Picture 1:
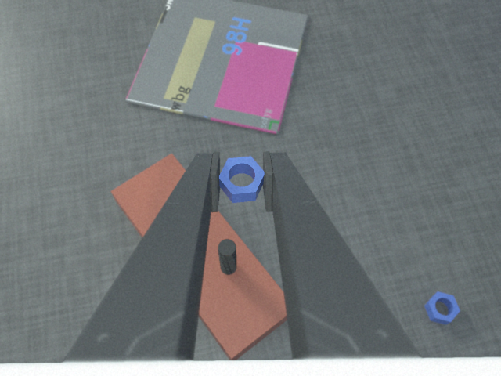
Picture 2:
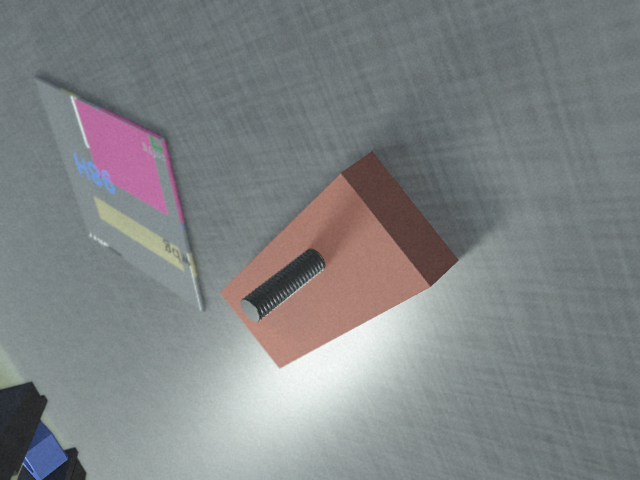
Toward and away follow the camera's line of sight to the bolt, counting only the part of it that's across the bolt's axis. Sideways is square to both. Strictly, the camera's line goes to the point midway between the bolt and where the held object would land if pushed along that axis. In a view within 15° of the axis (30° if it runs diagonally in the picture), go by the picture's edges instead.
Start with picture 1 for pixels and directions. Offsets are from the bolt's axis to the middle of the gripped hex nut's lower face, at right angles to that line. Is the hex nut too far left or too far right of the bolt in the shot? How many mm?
Right, 4.9 mm

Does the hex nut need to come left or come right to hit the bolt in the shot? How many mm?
Left, 4.9 mm
